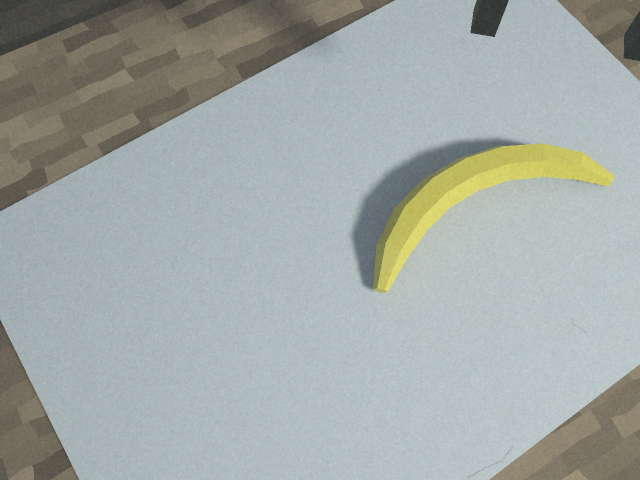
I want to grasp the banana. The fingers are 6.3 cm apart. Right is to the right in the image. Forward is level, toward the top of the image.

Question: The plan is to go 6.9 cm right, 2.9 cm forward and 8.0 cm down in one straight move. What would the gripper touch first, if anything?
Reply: Nothing
